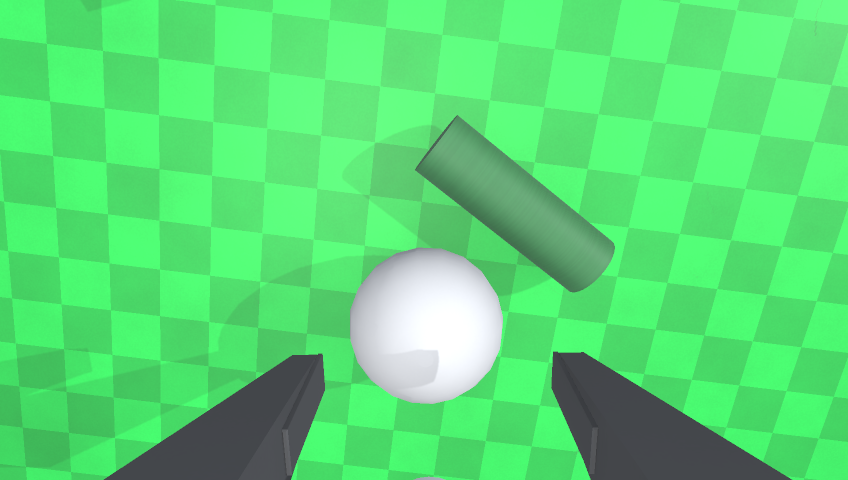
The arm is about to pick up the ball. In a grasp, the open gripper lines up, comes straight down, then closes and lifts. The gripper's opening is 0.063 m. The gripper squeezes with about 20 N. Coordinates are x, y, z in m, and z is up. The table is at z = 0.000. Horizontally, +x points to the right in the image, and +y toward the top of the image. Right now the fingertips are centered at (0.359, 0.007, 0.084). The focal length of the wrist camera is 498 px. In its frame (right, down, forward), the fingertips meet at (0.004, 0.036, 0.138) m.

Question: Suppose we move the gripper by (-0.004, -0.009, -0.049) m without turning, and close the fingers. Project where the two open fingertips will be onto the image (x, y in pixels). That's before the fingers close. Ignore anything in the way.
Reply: (342, 329) and (509, 328)

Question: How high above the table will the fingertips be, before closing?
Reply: 0.035 m

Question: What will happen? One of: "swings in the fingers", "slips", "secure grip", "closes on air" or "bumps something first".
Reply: secure grip
